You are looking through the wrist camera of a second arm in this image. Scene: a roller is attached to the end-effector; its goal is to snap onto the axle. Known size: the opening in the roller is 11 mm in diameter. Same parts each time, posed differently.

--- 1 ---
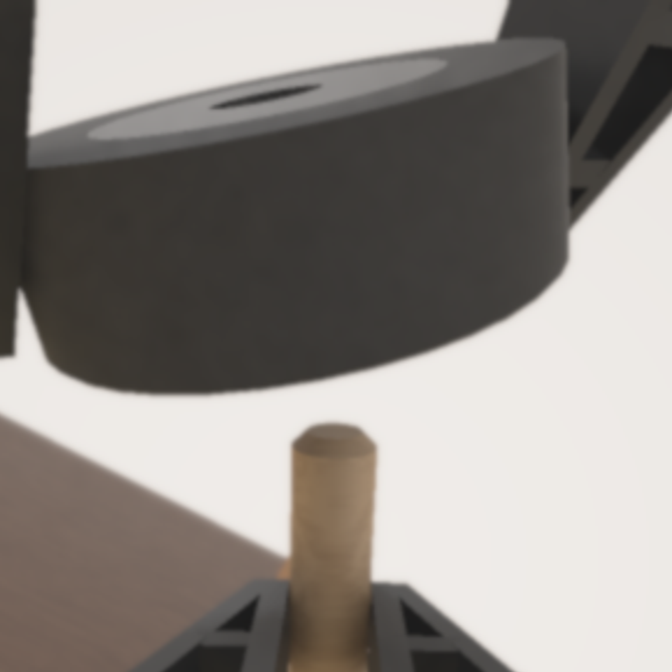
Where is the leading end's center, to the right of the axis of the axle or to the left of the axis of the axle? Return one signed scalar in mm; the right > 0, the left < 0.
-3.9
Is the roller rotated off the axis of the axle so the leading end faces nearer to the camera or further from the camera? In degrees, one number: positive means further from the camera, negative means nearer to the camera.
7.9
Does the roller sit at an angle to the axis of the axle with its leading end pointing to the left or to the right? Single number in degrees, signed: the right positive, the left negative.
11.1
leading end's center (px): (301, 291)
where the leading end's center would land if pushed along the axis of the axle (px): (300, 430)

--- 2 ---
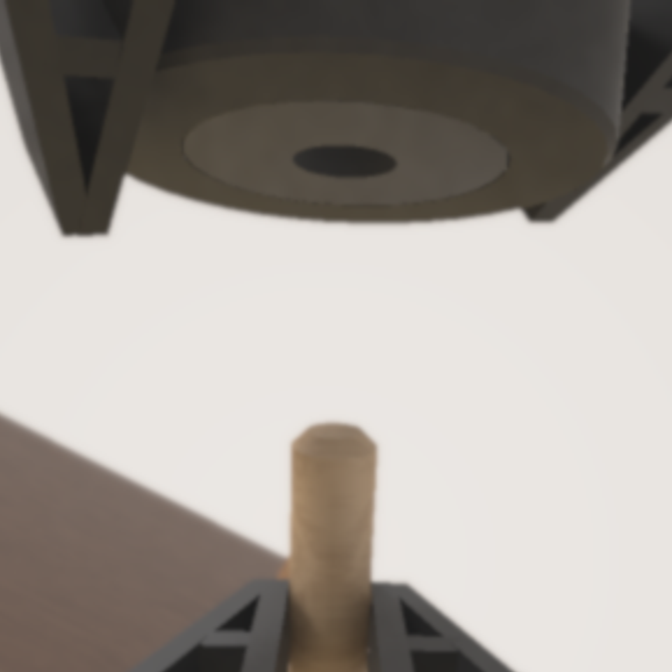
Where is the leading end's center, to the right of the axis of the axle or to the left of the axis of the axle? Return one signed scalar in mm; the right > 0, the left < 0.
0.2
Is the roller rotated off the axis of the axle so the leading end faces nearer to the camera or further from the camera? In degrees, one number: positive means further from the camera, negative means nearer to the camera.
-17.3
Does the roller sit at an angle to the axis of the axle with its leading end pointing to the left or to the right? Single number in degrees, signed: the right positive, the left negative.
-1.1
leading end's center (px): (344, 162)
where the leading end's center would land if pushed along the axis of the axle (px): (336, 418)

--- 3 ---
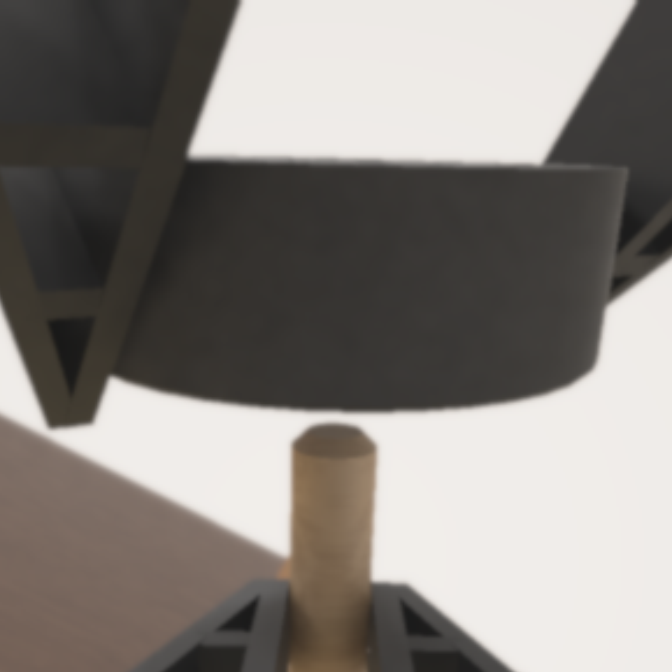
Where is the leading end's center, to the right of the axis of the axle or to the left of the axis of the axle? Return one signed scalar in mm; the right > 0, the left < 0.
0.0
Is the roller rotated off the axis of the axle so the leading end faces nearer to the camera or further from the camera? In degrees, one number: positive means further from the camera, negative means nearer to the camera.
0.0
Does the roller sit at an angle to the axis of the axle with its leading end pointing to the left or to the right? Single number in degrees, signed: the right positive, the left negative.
0.0
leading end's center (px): (337, 347)
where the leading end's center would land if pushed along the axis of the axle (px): (334, 430)

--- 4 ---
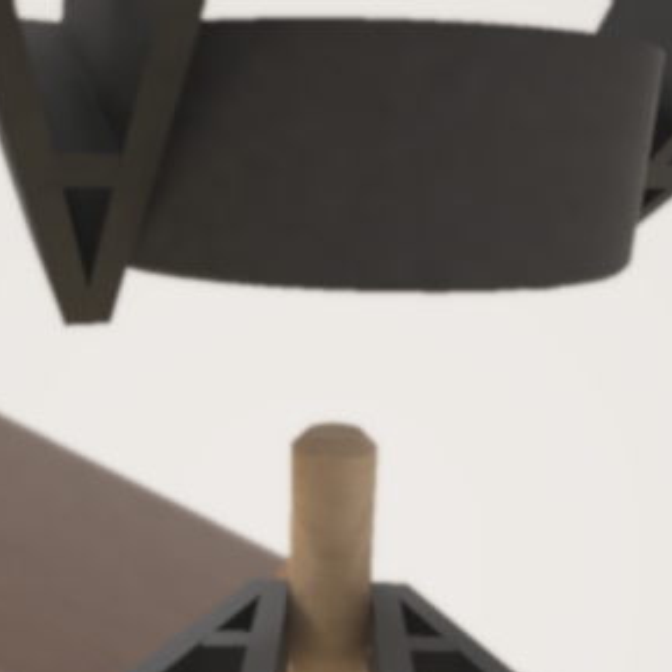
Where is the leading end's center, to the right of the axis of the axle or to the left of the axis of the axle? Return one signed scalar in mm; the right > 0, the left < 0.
2.2
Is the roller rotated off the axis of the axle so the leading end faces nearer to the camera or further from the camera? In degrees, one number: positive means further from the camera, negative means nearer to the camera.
0.0
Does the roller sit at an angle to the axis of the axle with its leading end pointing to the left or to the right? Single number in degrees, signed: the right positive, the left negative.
0.0
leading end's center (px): (360, 256)
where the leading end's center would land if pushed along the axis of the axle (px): (354, 426)

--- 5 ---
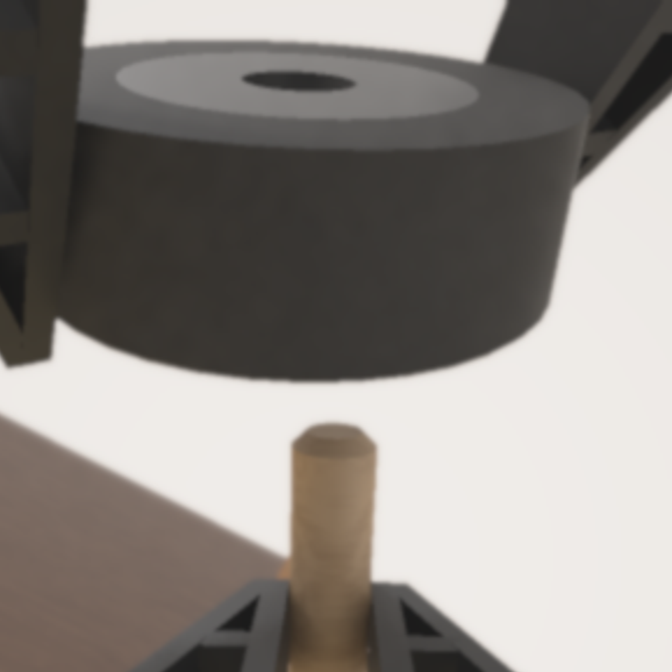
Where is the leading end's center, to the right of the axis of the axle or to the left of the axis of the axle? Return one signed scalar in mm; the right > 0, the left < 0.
-4.9
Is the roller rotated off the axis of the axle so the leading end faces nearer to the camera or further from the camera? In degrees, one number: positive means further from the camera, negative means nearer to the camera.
12.3
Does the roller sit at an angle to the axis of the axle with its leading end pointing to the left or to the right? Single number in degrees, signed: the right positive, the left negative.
-1.4
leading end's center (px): (293, 273)
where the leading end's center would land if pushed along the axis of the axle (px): (292, 422)

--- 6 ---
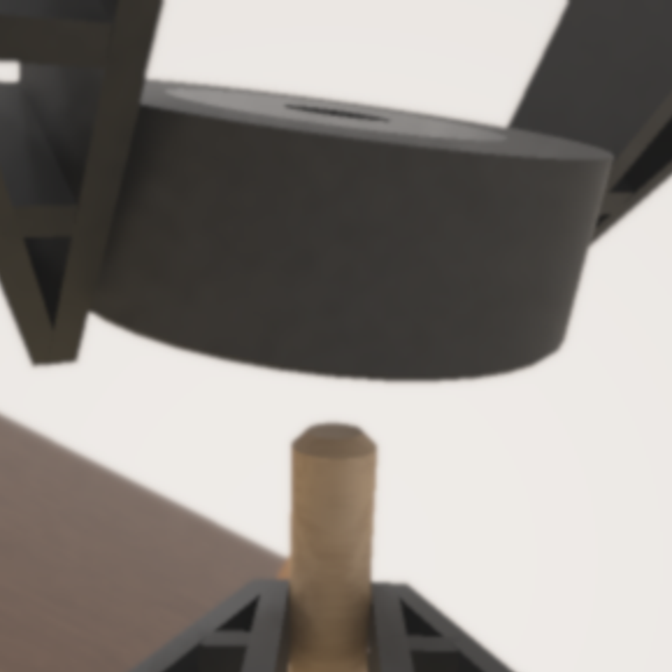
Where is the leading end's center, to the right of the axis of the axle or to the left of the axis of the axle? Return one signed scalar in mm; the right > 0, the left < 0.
-2.5
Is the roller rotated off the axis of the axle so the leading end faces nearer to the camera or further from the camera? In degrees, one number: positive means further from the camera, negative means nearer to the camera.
5.0
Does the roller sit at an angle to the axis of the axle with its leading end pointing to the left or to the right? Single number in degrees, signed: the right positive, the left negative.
-5.7
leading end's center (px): (315, 299)
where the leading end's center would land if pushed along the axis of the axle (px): (313, 420)

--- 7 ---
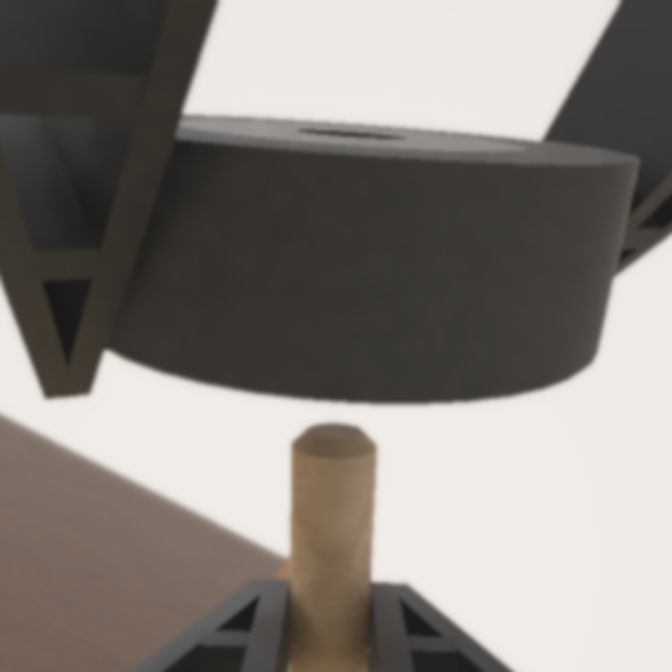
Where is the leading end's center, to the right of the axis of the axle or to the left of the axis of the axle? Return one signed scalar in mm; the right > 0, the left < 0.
-0.1
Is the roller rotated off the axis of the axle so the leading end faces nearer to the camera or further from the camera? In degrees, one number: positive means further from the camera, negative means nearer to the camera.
3.5
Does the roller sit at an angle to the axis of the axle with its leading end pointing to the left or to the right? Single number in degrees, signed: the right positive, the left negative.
-2.4
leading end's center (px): (337, 324)
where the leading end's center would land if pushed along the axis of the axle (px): (334, 429)
